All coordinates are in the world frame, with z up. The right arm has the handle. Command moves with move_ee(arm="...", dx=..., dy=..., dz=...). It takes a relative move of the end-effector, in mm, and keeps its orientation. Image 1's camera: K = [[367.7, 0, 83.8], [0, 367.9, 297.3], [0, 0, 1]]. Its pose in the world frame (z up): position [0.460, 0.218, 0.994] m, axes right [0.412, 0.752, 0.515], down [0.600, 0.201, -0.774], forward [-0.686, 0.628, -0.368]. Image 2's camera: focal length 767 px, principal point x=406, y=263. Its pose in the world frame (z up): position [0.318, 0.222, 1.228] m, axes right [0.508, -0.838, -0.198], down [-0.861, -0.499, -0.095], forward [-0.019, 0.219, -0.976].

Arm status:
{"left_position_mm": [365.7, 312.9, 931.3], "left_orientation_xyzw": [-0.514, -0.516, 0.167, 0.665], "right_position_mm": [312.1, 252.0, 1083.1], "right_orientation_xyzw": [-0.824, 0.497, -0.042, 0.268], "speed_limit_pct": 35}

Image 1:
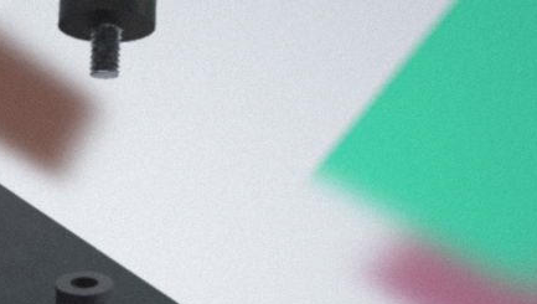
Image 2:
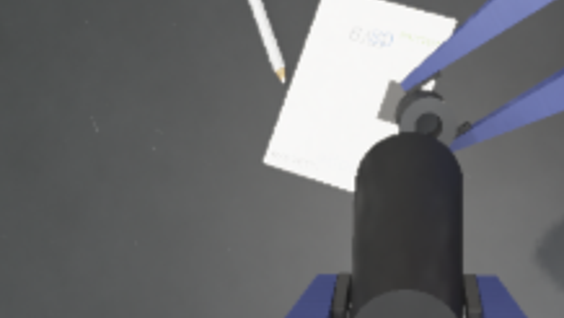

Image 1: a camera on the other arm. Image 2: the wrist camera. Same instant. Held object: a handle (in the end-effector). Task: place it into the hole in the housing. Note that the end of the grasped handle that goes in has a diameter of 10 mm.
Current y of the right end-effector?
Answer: 252.0 mm
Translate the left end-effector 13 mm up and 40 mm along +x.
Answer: move_ee(arm="left", dx=40.0, dy=0.0, dz=13.0)
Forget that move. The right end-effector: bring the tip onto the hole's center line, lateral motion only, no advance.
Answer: move_ee(arm="right", dx=8.4, dy=-10.9, dz=-3.5)
